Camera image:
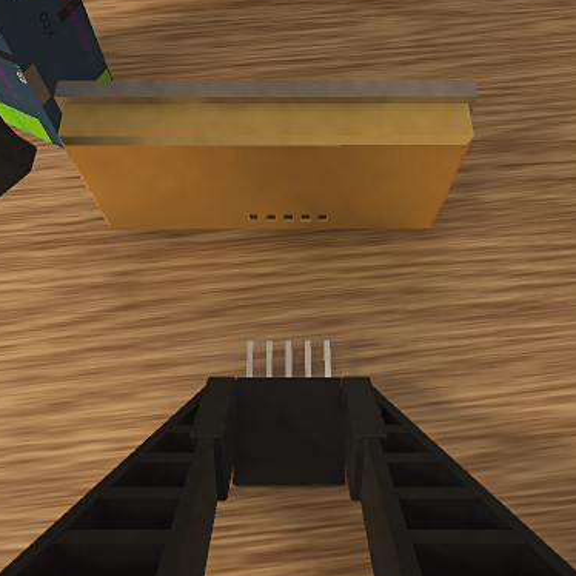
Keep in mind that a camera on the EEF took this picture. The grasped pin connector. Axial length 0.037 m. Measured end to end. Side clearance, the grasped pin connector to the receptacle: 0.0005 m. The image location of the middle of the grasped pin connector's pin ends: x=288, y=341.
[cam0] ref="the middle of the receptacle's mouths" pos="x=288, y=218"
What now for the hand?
It's lined up and straight, so slide it straight in.
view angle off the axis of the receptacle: 54°
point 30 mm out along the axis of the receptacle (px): x=288, y=309
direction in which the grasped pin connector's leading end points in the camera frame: [-0.01, -0.93, 0.38]
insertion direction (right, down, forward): [0.00, -0.93, 0.38]
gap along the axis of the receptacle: 40 mm
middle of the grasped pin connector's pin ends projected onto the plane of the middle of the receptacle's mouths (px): x=288, y=218
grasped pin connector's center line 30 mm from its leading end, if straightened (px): x=288, y=455
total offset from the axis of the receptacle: 0 mm
